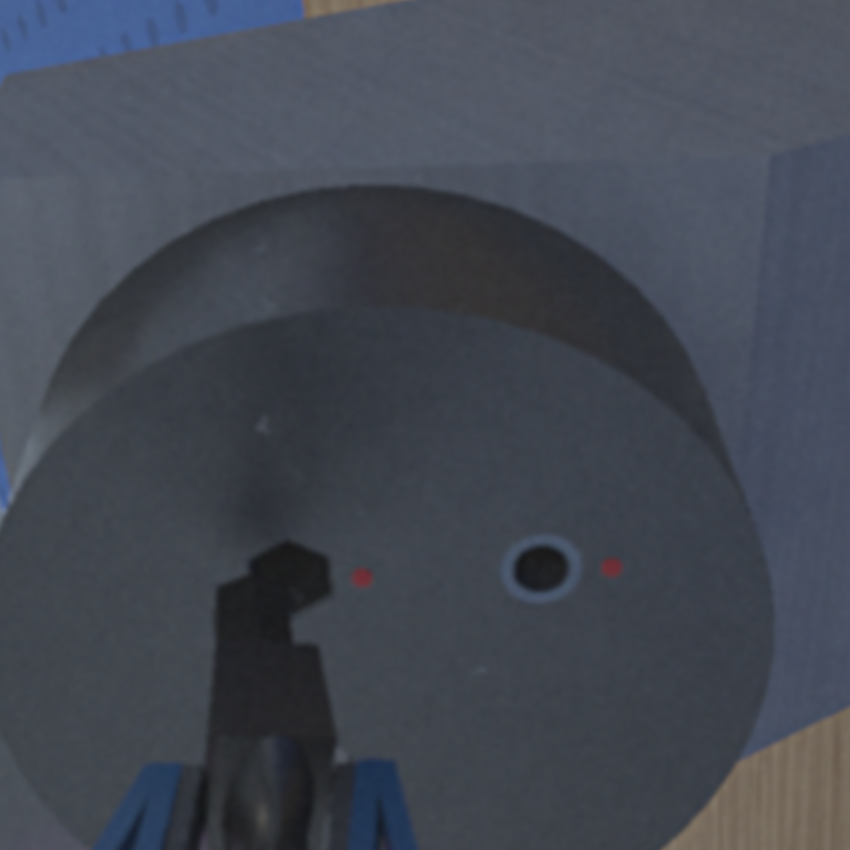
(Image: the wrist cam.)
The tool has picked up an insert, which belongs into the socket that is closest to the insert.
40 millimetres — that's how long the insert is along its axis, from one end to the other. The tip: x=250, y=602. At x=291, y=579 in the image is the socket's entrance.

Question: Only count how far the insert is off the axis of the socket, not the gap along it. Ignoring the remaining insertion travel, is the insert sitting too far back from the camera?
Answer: No.
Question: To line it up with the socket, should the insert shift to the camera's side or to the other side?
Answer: the other side
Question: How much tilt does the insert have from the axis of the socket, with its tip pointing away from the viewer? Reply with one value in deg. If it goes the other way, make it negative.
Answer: -3
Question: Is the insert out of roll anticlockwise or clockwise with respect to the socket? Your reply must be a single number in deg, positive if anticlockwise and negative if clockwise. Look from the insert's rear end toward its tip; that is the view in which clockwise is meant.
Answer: -10
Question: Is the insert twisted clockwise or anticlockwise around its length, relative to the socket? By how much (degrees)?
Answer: clockwise, 10°
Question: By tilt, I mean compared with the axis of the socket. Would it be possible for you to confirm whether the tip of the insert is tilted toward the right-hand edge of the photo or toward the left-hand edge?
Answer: It is tilted toward the left-hand edge.
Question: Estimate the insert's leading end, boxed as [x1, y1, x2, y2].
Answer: [213, 571, 287, 632]
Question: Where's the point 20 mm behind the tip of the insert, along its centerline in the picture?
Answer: x=262, y=748
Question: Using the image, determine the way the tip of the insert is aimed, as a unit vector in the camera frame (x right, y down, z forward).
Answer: [-0.16, -0.65, 0.74]
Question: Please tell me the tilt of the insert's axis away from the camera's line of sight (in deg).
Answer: 38°
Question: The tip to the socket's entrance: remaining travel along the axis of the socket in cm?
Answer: 0.7 cm
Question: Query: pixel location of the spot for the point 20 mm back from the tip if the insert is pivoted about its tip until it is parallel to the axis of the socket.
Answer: x=236, y=738
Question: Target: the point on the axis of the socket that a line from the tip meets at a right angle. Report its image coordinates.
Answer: x=288, y=620
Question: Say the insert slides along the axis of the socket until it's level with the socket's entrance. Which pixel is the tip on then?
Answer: x=254, y=561
